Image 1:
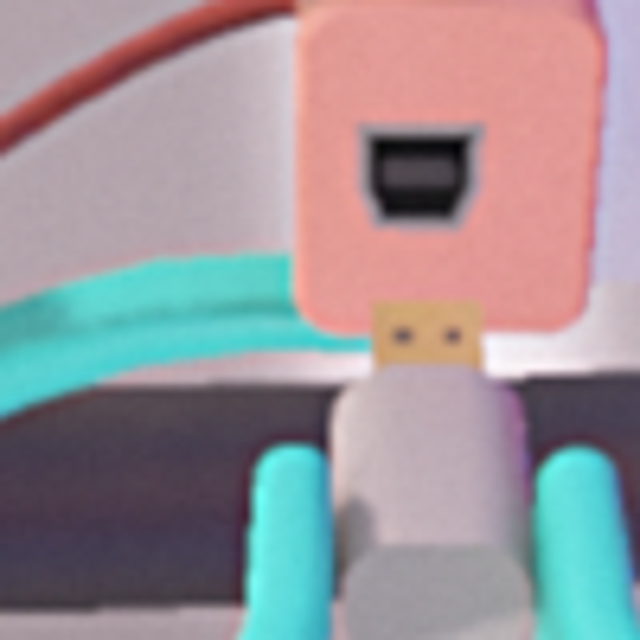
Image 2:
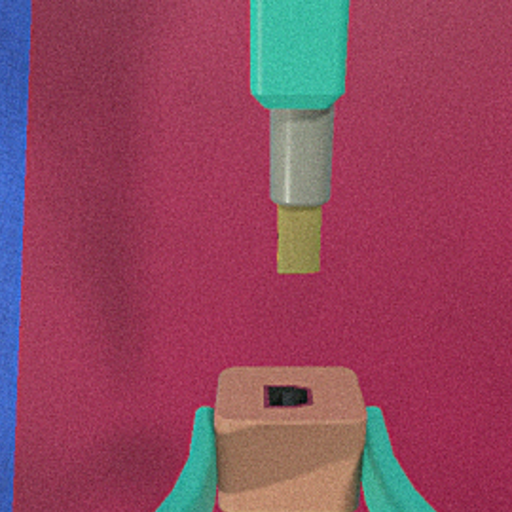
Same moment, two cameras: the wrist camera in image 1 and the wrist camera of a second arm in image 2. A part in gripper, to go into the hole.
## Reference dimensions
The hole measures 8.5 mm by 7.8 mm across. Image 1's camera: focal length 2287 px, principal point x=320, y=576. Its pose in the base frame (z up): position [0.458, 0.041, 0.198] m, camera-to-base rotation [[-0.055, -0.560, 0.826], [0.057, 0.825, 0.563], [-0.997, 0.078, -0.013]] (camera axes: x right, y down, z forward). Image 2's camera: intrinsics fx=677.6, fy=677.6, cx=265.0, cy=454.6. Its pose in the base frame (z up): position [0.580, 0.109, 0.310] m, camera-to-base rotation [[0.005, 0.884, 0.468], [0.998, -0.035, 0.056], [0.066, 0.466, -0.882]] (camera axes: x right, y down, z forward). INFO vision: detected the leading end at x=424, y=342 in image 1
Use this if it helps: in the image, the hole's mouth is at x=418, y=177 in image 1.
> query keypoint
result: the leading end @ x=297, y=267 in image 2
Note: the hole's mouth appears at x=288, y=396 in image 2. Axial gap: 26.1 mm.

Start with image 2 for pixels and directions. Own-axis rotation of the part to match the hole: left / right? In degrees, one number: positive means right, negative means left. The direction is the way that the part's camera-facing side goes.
0
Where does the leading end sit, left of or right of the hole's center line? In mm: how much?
1.3 mm right
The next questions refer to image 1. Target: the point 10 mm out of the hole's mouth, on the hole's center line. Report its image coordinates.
x=421, y=230
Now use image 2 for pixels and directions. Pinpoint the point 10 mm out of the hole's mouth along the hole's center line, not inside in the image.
x=289, y=350
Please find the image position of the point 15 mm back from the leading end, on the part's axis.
x=300, y=179
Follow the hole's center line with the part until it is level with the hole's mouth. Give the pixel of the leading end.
x=294, y=396
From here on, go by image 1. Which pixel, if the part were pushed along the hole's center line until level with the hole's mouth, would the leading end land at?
x=418, y=191
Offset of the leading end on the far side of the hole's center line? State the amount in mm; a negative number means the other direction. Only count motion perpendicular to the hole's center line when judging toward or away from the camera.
1.3
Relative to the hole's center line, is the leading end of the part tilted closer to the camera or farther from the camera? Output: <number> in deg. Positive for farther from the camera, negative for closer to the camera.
0
